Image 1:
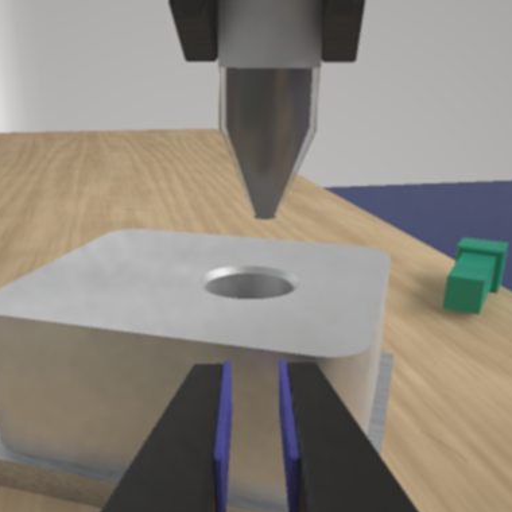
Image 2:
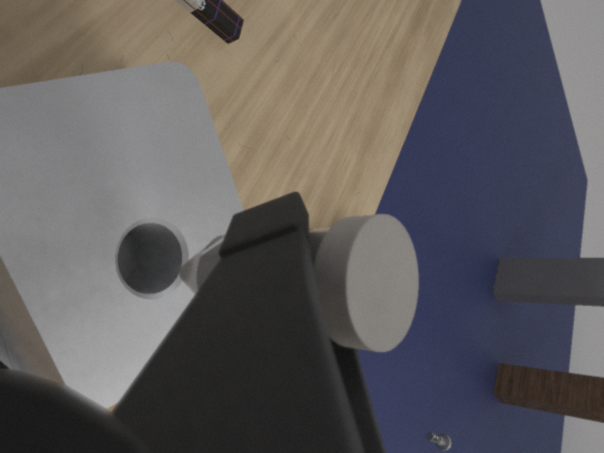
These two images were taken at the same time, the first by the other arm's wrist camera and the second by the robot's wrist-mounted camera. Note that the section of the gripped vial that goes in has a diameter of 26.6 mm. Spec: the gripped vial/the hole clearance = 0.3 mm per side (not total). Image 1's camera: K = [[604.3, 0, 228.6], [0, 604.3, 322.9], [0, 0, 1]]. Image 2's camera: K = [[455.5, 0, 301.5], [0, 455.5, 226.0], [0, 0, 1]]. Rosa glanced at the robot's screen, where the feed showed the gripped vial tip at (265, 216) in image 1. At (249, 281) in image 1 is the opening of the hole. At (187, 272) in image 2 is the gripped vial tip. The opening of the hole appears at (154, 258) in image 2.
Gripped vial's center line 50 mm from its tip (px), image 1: (270, 22)
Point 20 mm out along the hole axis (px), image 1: (249, 216)
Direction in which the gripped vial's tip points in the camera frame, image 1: [0.00, 0.92, 0.40]
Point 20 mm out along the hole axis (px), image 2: (185, 257)
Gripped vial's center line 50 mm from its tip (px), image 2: (292, 277)
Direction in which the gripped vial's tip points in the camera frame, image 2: [-0.75, 0.04, 0.66]
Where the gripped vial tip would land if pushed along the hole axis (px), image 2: (155, 272)
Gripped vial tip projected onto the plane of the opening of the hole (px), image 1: (263, 284)
